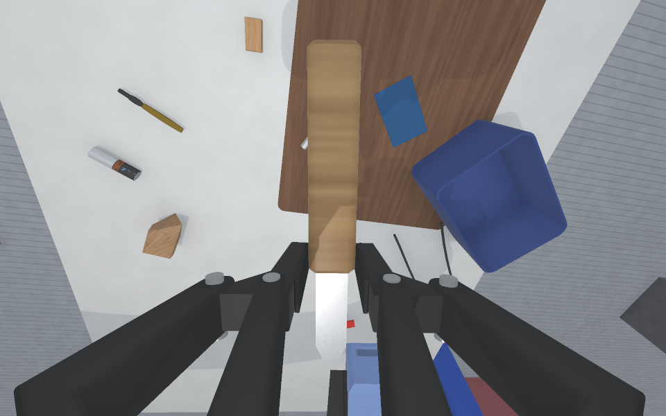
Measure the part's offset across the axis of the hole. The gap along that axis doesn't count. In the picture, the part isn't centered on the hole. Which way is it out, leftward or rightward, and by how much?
Leftward, 19.4 mm
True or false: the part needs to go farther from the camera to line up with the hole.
True
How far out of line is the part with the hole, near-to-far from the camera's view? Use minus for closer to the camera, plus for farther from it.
-10.2 mm
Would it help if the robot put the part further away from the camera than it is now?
Yes
